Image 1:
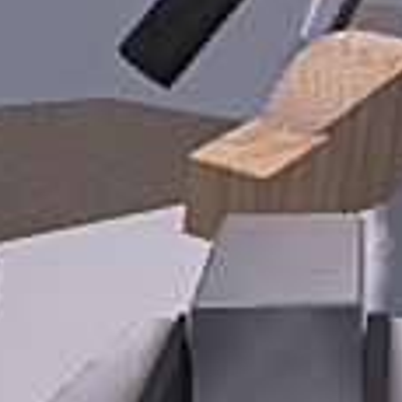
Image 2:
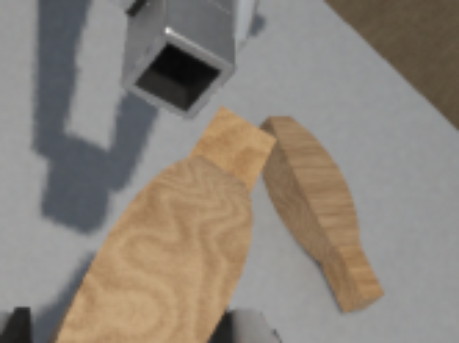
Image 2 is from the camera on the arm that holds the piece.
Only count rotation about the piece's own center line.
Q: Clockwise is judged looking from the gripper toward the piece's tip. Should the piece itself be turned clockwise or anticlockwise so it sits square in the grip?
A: Anticlockwise
